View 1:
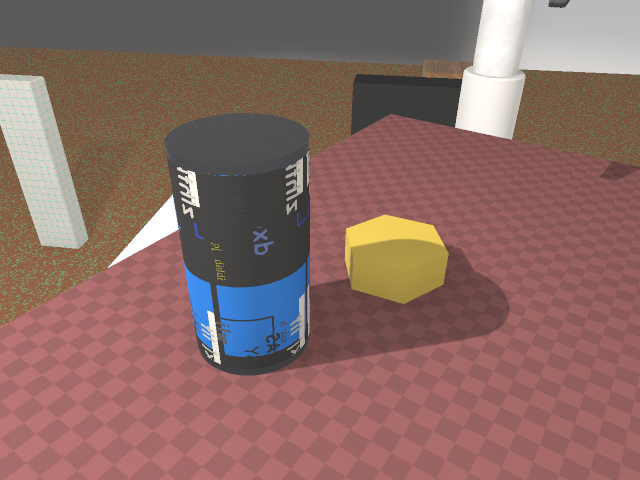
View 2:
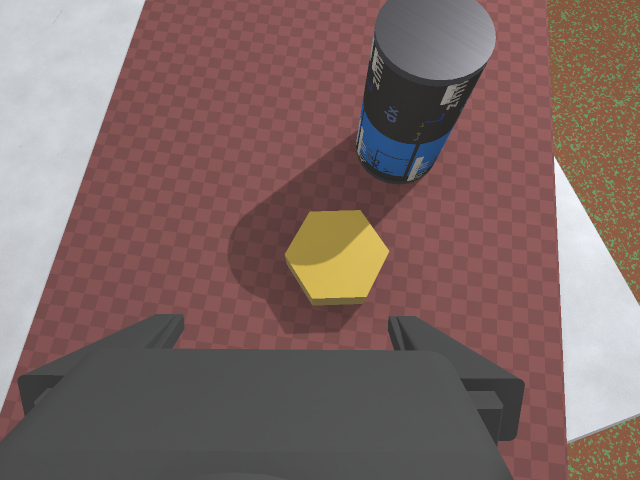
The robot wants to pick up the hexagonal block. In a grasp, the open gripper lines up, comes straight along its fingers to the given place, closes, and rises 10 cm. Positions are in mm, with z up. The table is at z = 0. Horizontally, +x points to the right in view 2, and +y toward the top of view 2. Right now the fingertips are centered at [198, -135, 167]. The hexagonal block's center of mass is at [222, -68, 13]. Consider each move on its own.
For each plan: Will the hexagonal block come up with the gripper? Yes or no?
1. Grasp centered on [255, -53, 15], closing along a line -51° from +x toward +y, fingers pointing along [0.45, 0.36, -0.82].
No
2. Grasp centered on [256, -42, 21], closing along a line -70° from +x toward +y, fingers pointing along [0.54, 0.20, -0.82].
No
